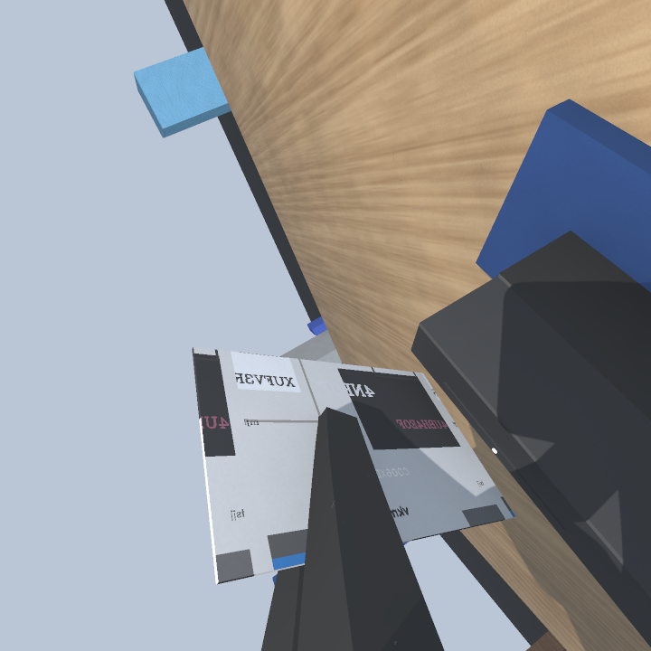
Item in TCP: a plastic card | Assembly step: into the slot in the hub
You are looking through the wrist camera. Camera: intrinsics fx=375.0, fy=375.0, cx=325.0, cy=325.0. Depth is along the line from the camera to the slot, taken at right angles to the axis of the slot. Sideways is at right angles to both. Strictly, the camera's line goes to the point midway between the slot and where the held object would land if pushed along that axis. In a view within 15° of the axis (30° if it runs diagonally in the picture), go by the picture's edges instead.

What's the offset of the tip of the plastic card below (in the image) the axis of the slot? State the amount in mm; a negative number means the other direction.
-9.5
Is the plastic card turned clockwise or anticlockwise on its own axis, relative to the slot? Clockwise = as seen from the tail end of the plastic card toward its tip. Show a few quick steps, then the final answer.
Across its tip, its midline runs from (424,376) to (511,512)
Matched to the slot, that would run from (432,368) to (499,518)
So it's rolled about 11° anticlockwise
=> Anticlockwise
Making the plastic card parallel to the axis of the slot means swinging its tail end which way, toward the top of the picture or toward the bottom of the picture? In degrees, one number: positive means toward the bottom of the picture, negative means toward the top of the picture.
18
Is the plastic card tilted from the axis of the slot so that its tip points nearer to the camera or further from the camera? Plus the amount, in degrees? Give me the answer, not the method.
38° further
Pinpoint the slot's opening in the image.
(498,448)
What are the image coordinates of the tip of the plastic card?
(462,435)
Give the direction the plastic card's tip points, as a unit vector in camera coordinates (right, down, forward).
[0.83, 0.15, 0.53]
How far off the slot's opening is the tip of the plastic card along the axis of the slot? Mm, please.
7.4 mm
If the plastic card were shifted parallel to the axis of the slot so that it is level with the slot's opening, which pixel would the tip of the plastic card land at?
(479,423)
